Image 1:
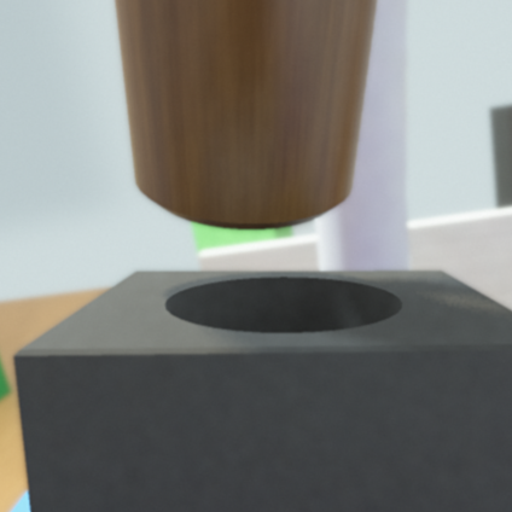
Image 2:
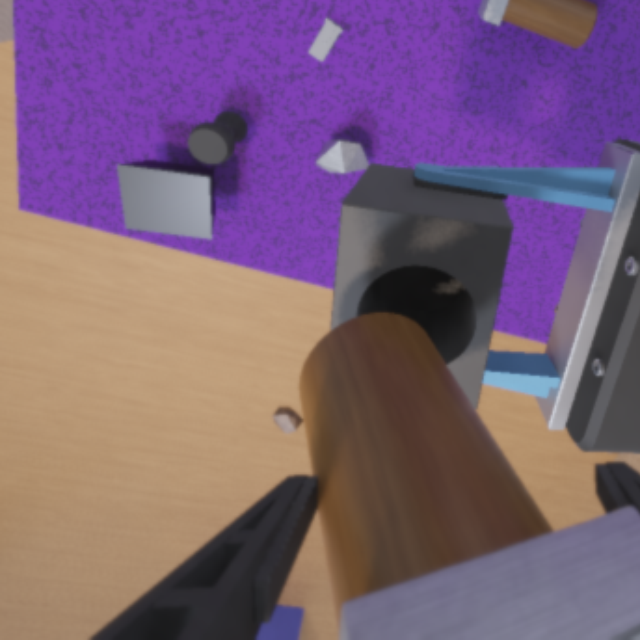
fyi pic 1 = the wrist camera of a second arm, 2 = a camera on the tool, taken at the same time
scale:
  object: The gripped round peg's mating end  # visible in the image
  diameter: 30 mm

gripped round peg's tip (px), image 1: (246, 188)
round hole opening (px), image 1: (284, 298)
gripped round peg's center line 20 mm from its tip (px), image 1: (248, 33)
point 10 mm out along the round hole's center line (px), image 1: (284, 222)
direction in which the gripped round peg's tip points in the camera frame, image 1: [-0.08, 0.83, 0.55]
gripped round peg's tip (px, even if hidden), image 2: (368, 368)
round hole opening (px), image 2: (416, 320)
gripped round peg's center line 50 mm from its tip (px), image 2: (453, 586)
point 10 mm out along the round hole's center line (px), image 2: (414, 343)
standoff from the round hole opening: 14 mm
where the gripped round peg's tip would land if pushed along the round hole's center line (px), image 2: (376, 334)
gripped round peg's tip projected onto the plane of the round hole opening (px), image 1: (247, 284)

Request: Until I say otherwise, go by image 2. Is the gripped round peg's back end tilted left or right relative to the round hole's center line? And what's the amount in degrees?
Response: right, 22 degrees

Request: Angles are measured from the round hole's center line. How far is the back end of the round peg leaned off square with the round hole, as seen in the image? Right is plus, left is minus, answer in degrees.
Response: 22°

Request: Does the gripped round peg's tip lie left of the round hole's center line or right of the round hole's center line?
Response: left

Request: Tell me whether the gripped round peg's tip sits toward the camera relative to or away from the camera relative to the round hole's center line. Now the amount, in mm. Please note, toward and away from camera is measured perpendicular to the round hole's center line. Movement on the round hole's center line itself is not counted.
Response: away, 6 mm

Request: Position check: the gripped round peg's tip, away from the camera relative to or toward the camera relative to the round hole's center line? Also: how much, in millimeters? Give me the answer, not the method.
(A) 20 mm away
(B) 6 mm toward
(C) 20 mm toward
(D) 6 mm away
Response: D

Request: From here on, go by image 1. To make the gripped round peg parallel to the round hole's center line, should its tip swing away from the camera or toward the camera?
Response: toward

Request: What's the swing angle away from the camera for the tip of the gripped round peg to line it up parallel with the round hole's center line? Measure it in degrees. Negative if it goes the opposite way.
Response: -22
